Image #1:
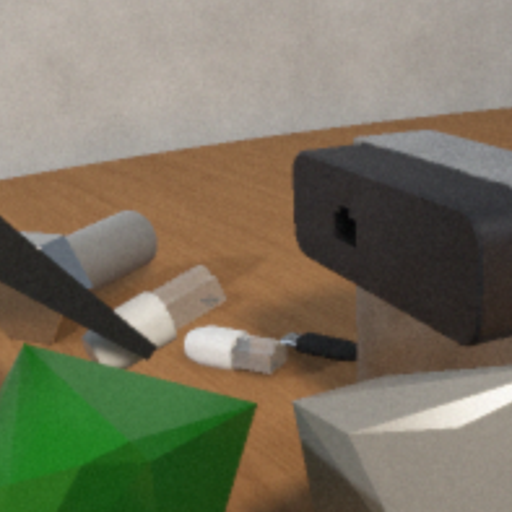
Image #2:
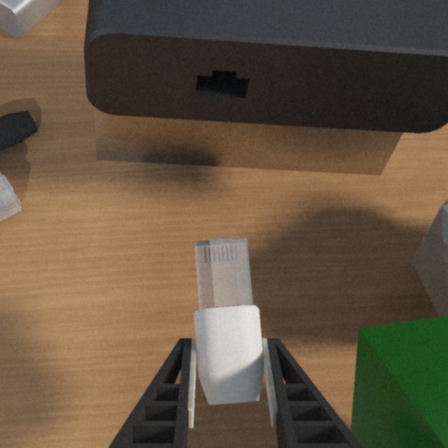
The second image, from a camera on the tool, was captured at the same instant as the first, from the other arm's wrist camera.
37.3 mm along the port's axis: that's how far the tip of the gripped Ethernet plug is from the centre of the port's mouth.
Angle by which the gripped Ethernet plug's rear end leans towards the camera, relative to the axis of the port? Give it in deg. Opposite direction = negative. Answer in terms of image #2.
-19

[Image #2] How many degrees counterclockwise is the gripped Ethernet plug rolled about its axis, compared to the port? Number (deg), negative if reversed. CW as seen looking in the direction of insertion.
6

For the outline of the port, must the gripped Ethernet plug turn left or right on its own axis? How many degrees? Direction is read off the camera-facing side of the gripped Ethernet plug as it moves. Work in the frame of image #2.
Right, 6 degrees

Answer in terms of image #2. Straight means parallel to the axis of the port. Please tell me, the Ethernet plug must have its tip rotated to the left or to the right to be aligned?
To the right.

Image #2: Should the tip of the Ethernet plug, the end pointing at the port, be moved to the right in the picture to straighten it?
Yes
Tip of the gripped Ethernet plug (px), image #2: (220, 241)
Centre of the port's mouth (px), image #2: (222, 87)
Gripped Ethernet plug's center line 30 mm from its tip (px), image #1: (109, 345)
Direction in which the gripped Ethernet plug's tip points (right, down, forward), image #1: [0.77, -0.50, 0.39]
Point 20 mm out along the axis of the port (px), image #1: (274, 240)
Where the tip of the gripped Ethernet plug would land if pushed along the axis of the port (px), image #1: (345, 260)
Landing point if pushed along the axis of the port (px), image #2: (219, 109)

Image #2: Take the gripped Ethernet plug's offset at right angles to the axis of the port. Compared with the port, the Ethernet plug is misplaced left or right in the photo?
Left

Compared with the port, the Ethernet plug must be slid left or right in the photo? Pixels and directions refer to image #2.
Right

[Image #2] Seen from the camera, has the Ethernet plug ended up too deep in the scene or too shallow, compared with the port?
Too deep
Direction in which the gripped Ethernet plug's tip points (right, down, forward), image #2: [-0.08, -0.97, 0.21]
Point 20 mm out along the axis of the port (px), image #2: (222, 156)
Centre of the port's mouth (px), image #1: (344, 228)
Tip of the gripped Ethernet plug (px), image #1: (212, 284)

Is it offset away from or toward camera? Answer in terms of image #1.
Away

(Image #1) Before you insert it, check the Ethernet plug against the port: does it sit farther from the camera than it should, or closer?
Farther
